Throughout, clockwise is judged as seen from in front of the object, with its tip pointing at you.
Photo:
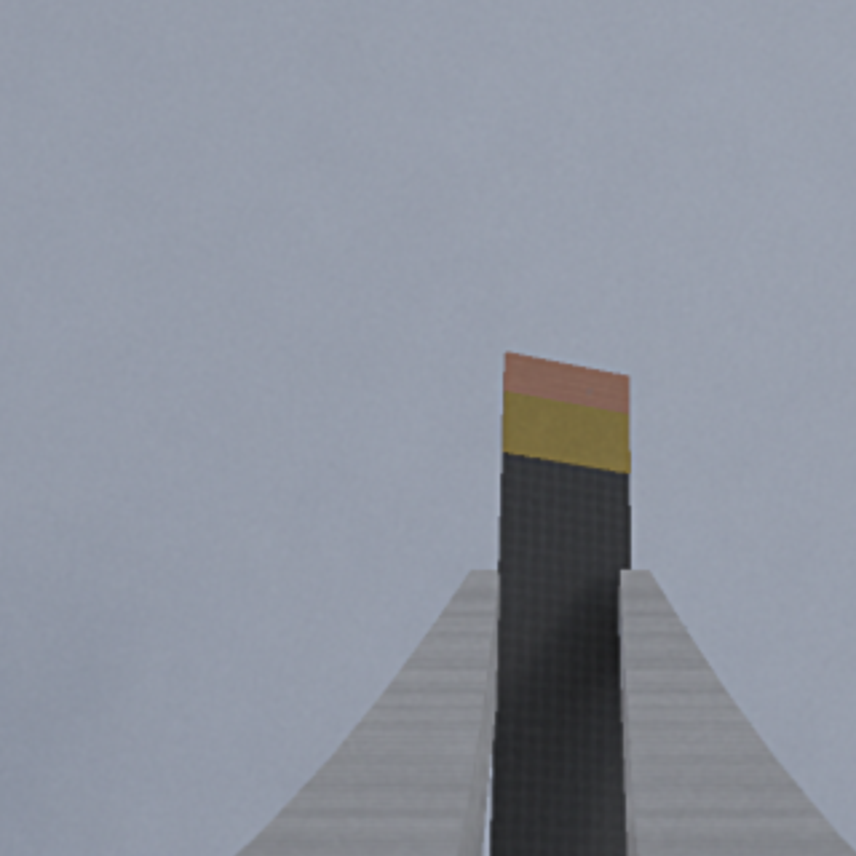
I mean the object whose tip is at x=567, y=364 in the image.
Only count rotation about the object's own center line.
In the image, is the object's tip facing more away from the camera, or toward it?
Away

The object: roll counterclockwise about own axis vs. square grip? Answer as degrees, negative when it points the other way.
26

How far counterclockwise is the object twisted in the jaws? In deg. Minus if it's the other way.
26
